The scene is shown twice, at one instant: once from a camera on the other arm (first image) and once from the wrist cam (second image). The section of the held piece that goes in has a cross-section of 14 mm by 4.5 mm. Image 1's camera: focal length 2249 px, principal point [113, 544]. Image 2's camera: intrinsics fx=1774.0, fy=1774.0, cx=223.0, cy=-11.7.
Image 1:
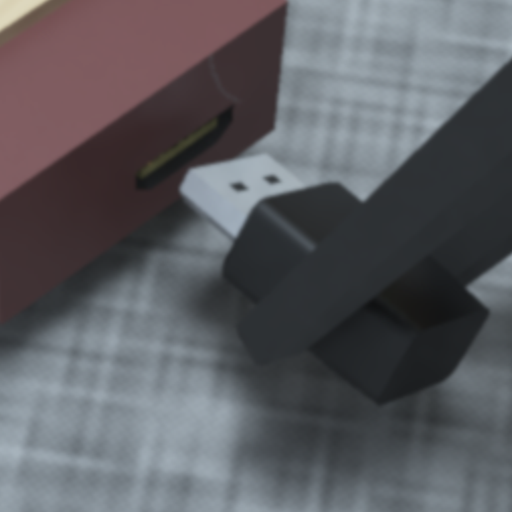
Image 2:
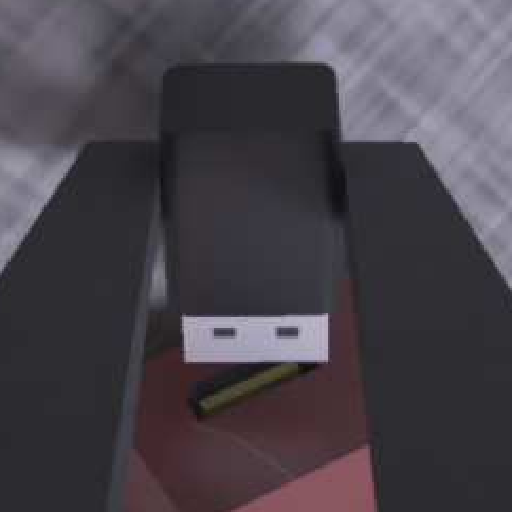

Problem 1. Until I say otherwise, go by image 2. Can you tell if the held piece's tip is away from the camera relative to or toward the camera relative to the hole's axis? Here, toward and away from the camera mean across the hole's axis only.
toward
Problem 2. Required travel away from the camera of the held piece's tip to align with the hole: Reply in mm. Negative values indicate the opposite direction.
0.9
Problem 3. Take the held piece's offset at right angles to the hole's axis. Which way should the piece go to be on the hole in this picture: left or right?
left
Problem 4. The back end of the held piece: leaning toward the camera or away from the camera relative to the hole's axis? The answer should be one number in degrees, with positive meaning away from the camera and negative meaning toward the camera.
-1
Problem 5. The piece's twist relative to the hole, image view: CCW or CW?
CW
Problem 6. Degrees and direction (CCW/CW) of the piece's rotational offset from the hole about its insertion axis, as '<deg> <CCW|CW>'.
32 CW
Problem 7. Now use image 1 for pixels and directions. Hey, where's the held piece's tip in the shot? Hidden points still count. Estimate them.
[218, 177]
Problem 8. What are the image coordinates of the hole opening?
[184, 152]
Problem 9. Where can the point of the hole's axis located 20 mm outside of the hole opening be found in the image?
[312, 264]
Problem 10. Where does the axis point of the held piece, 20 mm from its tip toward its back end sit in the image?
[352, 289]
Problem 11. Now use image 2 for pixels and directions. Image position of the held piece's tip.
[256, 346]
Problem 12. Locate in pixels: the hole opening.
[249, 379]
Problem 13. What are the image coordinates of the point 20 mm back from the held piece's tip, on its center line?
[252, 194]
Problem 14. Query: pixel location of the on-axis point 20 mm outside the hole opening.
[249, 231]
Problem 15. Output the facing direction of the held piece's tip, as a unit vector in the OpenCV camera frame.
[0.03, 0.82, 0.58]
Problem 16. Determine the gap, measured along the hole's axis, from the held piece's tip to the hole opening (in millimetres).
5.6
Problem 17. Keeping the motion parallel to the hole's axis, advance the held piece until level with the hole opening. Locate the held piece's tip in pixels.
[256, 385]
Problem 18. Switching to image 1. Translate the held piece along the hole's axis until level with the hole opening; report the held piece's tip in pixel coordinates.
[183, 146]
